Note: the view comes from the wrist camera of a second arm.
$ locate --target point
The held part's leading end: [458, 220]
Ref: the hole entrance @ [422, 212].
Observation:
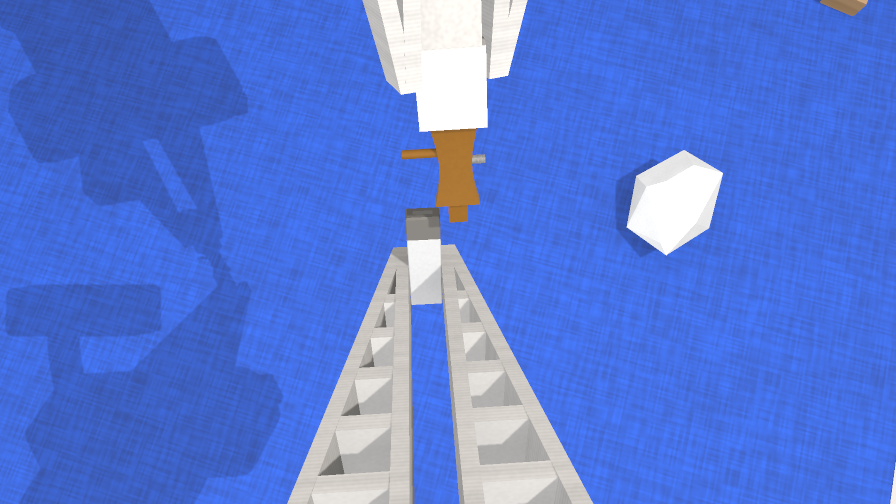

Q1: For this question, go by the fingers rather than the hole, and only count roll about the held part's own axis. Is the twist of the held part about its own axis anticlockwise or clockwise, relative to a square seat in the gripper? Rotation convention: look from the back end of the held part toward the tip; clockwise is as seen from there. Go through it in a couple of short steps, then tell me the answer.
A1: Across its tip, its midline runs from [449, 221] to [468, 220]
Square in the fingers, that would run from [450, 223] to [467, 218]
So it's rolled about 23° clockwise
Answer: clockwise
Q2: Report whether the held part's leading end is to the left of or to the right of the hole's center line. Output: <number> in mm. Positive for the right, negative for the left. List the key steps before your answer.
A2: Tip at [458, 220], hole at [422, 212]
Gap along the axis ≈ 2.5 mm
Pushed straight in, it lands at [458, 231]
Its miss has a component of 35.8 px to the right
Scale that way ≈ 4.92 px/mm
Offset = 35.8 / 4.92 = 7.3 mm
Answer: 7.3
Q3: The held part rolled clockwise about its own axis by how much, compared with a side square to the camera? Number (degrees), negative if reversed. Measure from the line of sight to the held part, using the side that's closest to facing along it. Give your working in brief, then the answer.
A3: Across its tip, its midline runs from [449, 221] to [468, 220]
Square to the camera, that would run from [449, 221] to [468, 220]
So it's rolled about 0°
Answer: 0
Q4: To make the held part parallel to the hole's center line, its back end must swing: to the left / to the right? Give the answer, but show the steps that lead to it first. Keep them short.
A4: Tip at [458, 220]
30 mm back along its center line: [449, 66]
If it were straight, that would be at [458, 67]
The difference has a component of 8.2 px to the left
At about 6.13 px/mm, that's 8.2 / 6.13 = 1.3 mm
Its back end leans asin(1.3 / 30) = 2° that way, so its tip points to the right
Answer: right
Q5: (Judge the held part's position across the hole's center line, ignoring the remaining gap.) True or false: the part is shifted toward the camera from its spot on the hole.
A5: True
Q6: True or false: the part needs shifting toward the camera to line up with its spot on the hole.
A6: False
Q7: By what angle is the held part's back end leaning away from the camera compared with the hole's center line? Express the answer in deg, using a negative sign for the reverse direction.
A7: 1
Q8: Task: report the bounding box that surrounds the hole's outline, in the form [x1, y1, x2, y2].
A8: [412, 210, 432, 214]
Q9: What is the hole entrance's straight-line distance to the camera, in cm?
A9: 11.6 cm
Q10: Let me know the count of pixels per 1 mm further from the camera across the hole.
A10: 2.6
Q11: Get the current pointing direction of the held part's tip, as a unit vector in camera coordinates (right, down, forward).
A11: [0.06, 0.81, 0.59]
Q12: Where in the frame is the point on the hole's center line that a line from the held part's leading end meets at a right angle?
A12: [421, 202]
